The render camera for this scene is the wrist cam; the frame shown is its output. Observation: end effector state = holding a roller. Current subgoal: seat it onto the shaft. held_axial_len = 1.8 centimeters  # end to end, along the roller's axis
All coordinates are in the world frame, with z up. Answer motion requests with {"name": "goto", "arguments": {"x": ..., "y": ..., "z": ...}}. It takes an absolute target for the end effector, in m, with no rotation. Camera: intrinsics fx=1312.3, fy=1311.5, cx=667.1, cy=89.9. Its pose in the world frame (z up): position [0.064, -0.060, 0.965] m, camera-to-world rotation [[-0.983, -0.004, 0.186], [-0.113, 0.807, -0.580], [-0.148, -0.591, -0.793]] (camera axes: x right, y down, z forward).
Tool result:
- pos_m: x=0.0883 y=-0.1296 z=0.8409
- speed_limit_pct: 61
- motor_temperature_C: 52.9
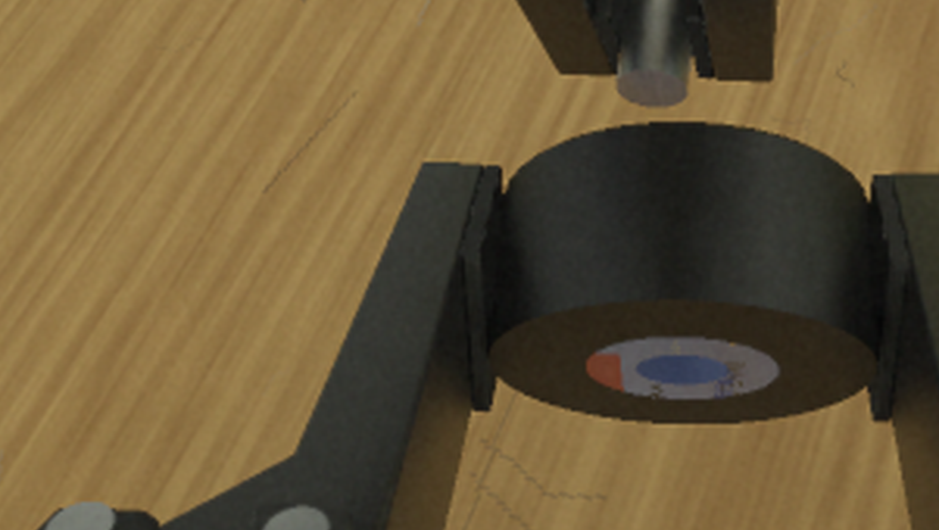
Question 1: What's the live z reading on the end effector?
0.8409 m
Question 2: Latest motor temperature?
52.9 C
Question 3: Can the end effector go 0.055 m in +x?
{"name": "goto", "arguments": {"x": 0.1433, "y": -0.1296, "z": 0.8409}}
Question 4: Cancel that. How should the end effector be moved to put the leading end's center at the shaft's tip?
{"name": "goto", "arguments": {"x": 0.0921, "y": -0.1395, "z": 0.8485}}
